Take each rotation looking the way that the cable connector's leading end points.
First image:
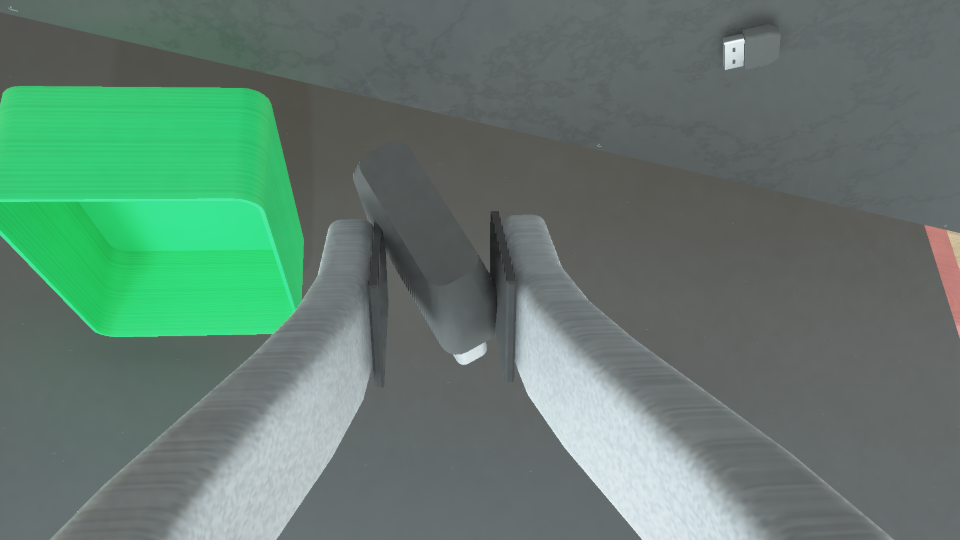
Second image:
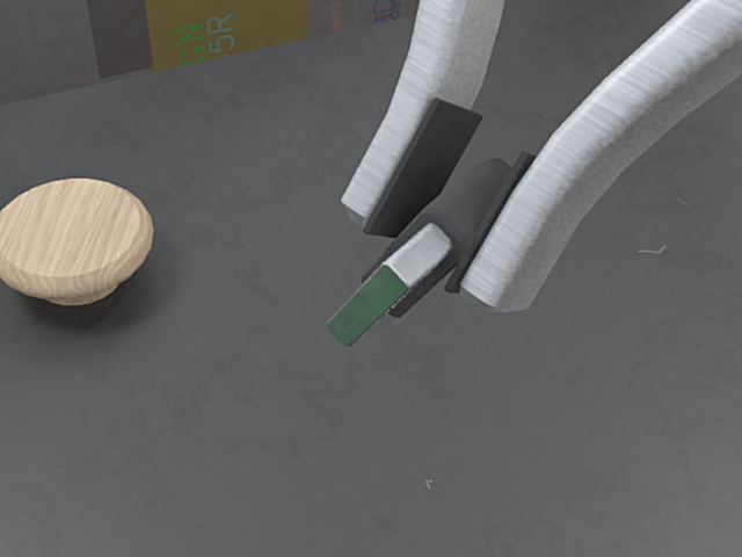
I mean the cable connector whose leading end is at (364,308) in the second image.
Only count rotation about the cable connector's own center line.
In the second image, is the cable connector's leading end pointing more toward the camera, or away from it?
Toward

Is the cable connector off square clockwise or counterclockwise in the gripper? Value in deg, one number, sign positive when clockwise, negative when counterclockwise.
-27

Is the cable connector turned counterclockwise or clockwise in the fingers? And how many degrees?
Counterclockwise, 27°
